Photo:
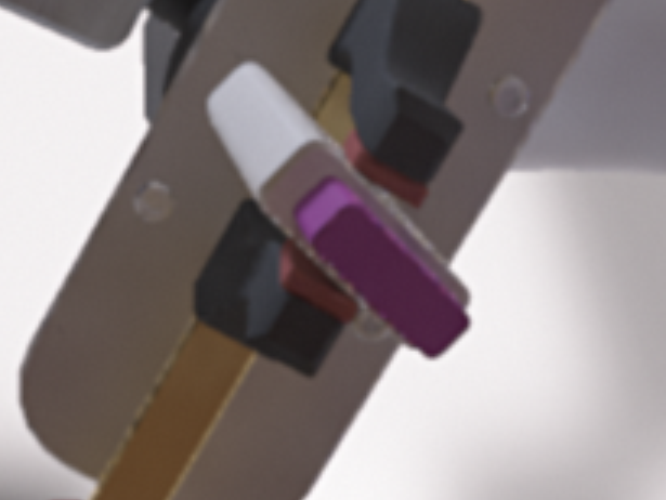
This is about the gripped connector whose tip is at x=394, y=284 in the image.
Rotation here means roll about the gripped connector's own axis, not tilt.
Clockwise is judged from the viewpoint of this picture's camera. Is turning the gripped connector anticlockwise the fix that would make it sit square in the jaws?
yes

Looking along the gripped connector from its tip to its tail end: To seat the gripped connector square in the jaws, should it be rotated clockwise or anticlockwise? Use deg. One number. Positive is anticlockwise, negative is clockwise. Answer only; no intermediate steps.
16.1

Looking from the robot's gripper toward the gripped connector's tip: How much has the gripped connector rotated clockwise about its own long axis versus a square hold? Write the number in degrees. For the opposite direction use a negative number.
-16.1
